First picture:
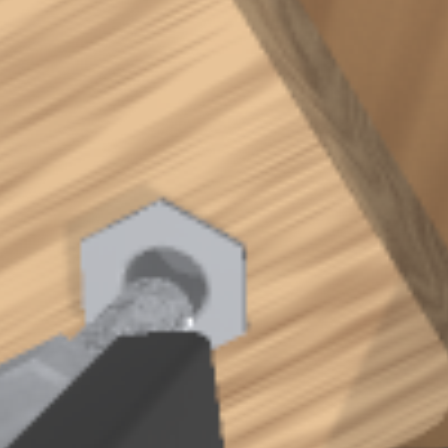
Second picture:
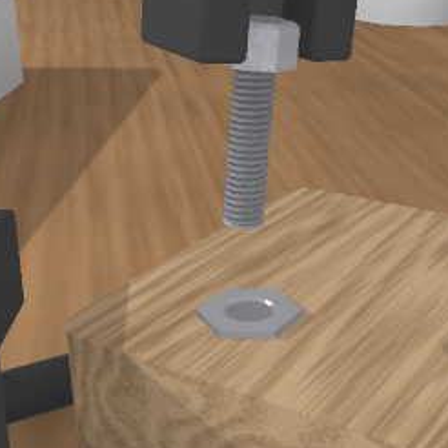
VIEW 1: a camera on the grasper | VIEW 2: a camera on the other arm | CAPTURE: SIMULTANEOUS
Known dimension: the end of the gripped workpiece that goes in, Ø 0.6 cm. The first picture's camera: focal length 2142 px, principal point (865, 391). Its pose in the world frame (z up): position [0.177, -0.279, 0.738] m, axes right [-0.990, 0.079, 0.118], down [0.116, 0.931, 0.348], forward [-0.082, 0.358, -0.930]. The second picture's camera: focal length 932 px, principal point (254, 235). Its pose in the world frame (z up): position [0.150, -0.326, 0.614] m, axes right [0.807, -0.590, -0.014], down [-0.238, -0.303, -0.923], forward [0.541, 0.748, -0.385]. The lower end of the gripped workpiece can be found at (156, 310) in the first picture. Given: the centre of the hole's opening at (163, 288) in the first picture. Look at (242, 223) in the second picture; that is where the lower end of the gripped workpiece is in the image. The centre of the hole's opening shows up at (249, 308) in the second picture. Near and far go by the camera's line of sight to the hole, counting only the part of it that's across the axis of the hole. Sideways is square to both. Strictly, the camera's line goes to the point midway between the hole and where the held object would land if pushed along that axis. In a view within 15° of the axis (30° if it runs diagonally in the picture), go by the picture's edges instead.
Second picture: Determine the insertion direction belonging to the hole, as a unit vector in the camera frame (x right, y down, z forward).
[0.01, 0.92, 0.39]

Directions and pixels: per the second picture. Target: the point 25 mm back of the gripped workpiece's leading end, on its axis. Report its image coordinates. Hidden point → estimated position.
(257, 43)

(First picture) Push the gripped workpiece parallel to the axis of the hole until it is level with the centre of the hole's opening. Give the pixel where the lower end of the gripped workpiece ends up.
(189, 255)

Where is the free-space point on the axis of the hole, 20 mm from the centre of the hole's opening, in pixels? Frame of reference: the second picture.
(246, 183)

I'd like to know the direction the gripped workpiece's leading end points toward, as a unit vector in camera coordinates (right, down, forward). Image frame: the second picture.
[-0.08, 0.94, 0.34]

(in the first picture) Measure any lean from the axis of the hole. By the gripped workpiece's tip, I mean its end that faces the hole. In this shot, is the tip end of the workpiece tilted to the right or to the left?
It's tilted to the right.

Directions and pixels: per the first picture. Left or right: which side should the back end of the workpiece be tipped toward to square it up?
Right

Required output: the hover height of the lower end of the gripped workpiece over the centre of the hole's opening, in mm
15.5 mm

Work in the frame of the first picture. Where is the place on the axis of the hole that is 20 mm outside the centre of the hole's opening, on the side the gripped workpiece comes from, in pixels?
(117, 363)

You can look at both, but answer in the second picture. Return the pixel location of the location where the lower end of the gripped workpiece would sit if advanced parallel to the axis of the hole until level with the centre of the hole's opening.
(244, 321)

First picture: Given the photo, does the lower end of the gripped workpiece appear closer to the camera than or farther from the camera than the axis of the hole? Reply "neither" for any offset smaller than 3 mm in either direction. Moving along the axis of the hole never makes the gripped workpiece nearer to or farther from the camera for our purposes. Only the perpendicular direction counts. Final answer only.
closer

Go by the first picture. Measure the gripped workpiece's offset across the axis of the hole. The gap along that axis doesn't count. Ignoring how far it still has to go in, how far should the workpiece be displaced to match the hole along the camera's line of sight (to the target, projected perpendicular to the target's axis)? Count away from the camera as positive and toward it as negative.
+3.9 mm

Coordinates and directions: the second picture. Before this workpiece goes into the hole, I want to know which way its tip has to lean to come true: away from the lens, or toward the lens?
Away from the lens

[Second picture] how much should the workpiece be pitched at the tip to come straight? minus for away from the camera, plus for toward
-2.7°
